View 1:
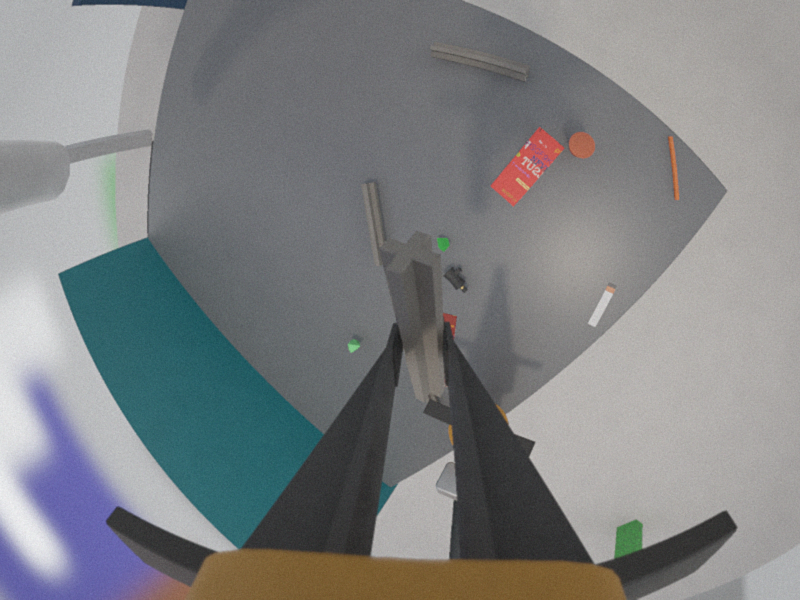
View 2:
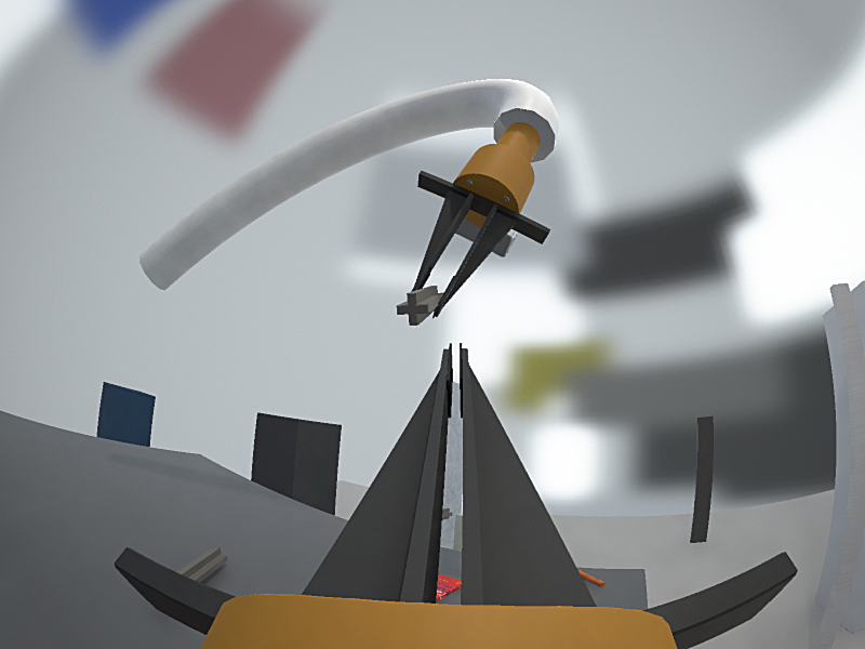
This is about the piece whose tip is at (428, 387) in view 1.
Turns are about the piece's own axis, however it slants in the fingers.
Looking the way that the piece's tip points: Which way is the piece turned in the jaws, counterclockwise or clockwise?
clockwise
